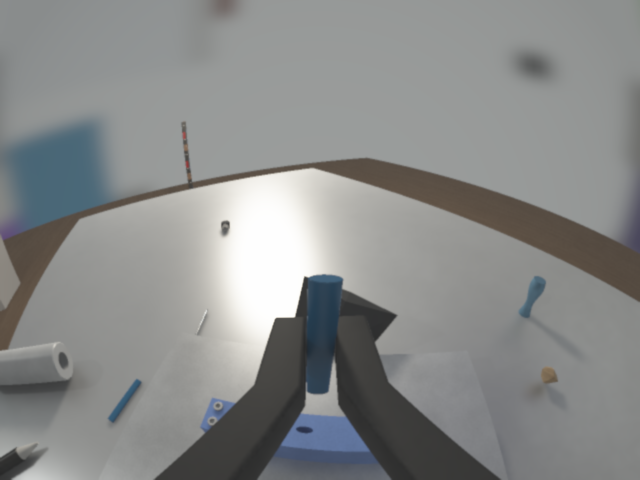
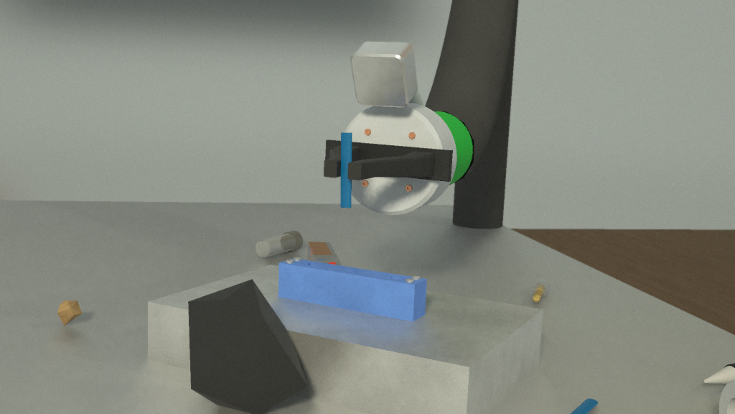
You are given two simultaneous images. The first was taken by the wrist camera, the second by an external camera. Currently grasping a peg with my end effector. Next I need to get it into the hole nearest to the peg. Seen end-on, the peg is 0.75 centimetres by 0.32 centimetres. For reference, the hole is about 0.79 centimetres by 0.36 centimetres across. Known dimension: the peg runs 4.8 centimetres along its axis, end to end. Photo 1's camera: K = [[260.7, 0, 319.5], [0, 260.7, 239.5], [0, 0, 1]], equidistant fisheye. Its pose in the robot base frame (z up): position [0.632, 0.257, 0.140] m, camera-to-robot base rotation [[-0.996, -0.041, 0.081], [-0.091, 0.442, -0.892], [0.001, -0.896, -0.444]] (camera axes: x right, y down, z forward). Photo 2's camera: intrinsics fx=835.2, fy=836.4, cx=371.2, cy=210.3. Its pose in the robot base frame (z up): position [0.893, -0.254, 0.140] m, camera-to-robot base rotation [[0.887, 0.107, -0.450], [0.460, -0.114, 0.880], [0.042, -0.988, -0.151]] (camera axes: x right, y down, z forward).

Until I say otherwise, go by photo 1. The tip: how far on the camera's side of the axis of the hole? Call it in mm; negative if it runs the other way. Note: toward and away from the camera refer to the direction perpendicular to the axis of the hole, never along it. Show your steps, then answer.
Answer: Photo 1: tip at (317,390), hole at (304,429)
Photo 2: tip at (345,207), hole at (351,270)
Let g be the gap along the axis, d the offset away from photo 1's camera, and s the offset to the right in photo 1
s ≈ 6.1 mm
In photo 1 it looks 13.1 mm out along the axis: 0.38 g + 0.92 d - 0.06 s = 13.1
In photo 2 it looks 40.3 mm out along the axis: 0.98 g - 0.21 d + 0.07 s = 40.3
Solving: g = 40.3 mm, d = -2.0 mm
Final answer: 2.0
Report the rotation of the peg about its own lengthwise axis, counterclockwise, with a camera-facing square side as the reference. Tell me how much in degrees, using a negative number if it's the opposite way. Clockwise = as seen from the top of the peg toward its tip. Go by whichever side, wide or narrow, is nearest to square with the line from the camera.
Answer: 4
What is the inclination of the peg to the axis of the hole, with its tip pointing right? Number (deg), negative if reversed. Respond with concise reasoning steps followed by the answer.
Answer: Tip at (317,390)
30 mm back along its center line: (321,334)
If it were straight, that would be at (316,332)
The difference has a component of 4.7 px right
At about 3.92 px/mm, that's 4.7 / 3.92 = 1.2 mm
Its top leans asin(1.2 / 30) = 2° that way, so its tip points left
Final answer: -2
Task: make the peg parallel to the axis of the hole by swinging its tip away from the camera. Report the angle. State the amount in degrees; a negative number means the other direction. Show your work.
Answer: Tip at (317,390)
30 mm back along its center line: (321,334)
If it were straight, that would be at (316,332)
The difference has a component of 2.4 px closer to the camera
At about 2.82 px/mm, that's 2.4 / 2.82 = 0.9 mm
Its top leans asin(0.9 / 30) = 2° that way, so its tip points farther from the camera
Final answer: -2
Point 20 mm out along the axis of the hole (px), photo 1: (302,412)
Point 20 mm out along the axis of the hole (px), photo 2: (352,240)
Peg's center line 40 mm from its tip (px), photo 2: (346,145)
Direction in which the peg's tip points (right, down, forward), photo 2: [-0.01, 0.99, 0.11]
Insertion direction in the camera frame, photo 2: [-0.04, 0.99, 0.15]
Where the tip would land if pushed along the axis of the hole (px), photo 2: (343,269)
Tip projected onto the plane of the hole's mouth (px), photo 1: (318,432)
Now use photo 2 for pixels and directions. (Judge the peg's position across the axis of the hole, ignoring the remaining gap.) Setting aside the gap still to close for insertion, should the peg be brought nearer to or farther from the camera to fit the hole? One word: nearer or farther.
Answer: nearer
